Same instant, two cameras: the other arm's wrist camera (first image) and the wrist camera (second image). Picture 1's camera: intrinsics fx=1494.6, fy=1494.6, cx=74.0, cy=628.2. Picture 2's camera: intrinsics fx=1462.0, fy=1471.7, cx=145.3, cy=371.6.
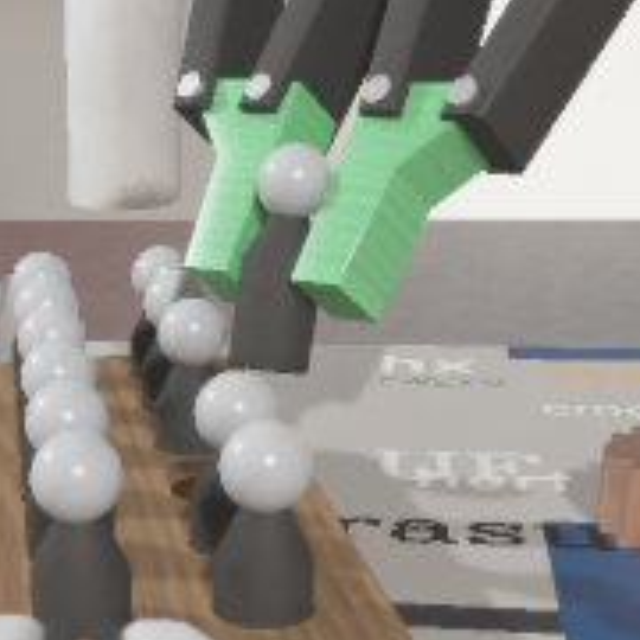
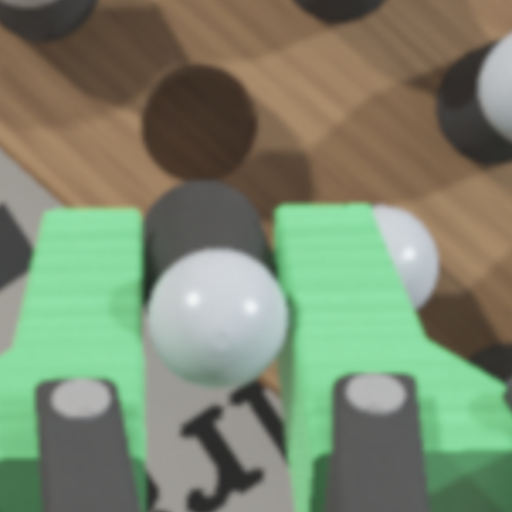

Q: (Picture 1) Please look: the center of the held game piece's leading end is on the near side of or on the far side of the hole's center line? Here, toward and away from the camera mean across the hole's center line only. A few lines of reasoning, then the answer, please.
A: Leading end at (267, 369), hole at (212, 488)
Gap along the axis ≈ 17.4 mm
Pushed straight in, it lands at (265, 467)
Its miss has a component of 20.7 px to the far side
Scale that way ≈ 1.93 px/mm
Offset = 20.7 / 1.93 = 10.7 mm
So: far side
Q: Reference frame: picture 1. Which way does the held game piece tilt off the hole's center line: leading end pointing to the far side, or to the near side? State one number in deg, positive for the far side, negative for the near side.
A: -11
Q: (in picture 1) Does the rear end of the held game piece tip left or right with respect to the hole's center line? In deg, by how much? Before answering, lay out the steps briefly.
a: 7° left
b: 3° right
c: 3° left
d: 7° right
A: Leading end at (267, 369)
30 mm back along its center line: (294, 183)
If it were straight, that would be at (270, 184)
The difference has a component of 24.7 px right
At about 6.27 px/mm, that's 24.7 / 6.27 = 3.9 mm
Its rear end leans asin(3.9 / 30) = 7° that way, so its leading end points left
So: d
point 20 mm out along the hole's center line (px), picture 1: (212, 370)
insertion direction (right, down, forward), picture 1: [0.04, 0.91, 0.42]
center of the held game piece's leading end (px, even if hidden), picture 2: (201, 241)
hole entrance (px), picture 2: (198, 123)
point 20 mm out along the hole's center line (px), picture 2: (204, 107)
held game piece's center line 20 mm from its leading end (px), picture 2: (211, 289)
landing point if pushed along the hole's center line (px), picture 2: (196, 242)
